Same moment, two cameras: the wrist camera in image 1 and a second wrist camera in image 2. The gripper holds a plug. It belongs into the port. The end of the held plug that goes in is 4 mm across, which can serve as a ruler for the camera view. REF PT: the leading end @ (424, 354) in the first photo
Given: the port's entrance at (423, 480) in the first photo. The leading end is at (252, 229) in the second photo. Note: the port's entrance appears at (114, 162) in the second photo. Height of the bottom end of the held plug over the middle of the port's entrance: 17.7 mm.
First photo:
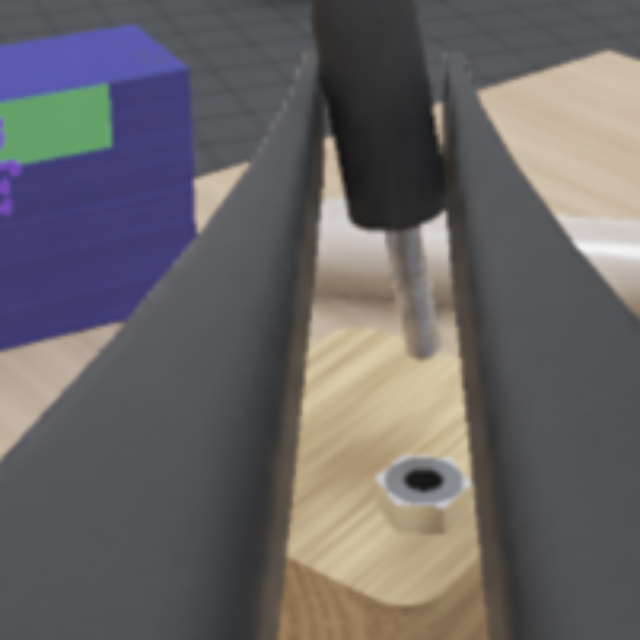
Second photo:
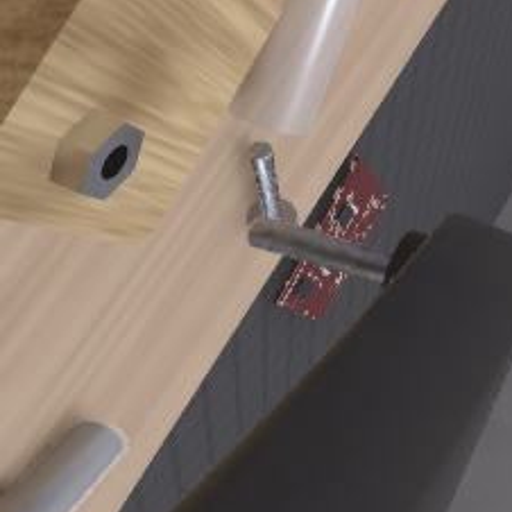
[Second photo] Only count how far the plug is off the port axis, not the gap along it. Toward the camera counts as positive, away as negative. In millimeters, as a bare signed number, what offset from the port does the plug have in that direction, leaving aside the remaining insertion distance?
1.5
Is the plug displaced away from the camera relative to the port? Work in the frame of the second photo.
No
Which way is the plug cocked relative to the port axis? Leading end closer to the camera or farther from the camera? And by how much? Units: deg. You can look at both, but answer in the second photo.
Farther, 6°
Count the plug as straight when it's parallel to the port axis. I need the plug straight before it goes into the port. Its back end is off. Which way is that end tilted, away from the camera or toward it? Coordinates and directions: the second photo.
Toward the camera.
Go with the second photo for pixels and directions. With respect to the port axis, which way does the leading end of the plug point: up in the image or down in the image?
Down
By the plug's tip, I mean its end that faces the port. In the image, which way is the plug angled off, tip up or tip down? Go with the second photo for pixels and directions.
Tip down
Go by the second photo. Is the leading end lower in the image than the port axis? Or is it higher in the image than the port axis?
Lower
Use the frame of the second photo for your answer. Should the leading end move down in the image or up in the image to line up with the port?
Up
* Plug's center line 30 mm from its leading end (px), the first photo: (380, 104)
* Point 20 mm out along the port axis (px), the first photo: (425, 327)
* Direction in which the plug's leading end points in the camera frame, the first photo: [0.16, 0.92, 0.36]
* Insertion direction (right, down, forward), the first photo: [0.00, 0.93, 0.36]
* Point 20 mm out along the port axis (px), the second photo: (279, 231)
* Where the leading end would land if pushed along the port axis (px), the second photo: (104, 167)
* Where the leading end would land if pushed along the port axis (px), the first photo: (423, 489)
